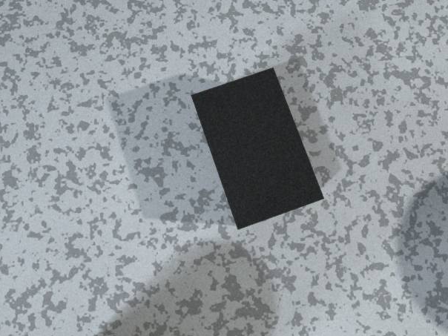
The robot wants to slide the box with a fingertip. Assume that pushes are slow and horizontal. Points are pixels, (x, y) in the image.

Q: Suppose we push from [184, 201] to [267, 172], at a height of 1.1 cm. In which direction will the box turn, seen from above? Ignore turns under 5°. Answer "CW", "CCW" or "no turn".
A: CCW
